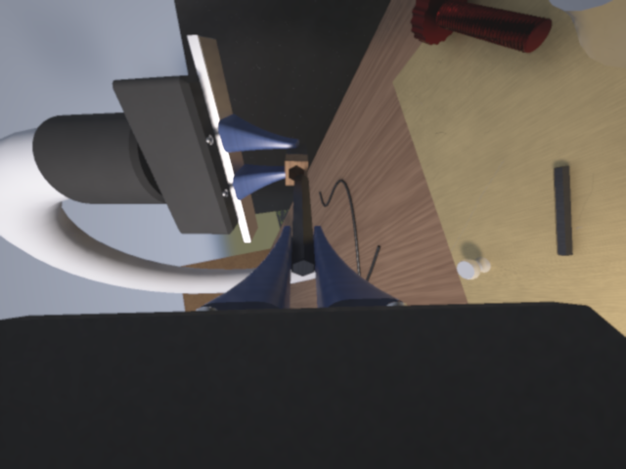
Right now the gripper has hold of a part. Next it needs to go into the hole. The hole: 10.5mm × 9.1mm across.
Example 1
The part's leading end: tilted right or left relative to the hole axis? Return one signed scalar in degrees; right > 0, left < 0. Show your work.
Leading end at (301, 181)
50 mm back along its center line: (302, 233)
If it were straight, that would be at (301, 229)
The difference has a component of 1.0 px right
At about 2.4 px/mm, that's 1.0 / 2.4 = 0.4 mm
Its back end leans asin(0.4 / 50) = 0° that way
So: 0

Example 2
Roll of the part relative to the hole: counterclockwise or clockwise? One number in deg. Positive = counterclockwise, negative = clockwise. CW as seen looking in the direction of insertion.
-1

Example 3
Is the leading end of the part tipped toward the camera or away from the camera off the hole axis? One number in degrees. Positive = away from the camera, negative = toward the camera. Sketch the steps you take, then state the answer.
Leading end at (301, 181)
50 mm back along its center line: (302, 233)
If it were straight, that would be at (301, 229)
The difference has a component of 3.8 px away from the camera
At about 1.96 px/mm, that's 3.8 / 1.96 = 1.9 mm
Its back end leans asin(1.9 / 50) = 2° that way, so its leading end points toward the camera
So: -2

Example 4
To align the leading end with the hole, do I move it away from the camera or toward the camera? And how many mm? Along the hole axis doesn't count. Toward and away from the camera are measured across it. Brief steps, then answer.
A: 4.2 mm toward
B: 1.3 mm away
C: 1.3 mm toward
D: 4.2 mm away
Leading end at (301, 181), hole at (296, 173)
Gap along the axis ≈ 0.3 mm
Pushed straight in, it lands at (301, 180)
Its miss has a component of 6.9 px away from the camera
Scale that way ≈ 1.65 px/mm
Offset = 6.9 / 1.65 = 4.2 mm
So: A
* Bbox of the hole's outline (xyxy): [288, 165, 304, 181]
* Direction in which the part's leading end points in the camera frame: [-0.05, -0.63, 0.78]
